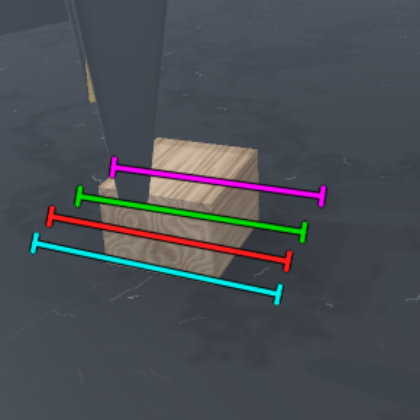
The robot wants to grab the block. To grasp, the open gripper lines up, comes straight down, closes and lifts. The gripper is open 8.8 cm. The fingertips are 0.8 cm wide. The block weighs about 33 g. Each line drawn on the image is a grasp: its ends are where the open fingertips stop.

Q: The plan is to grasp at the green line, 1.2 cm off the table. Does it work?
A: Yes
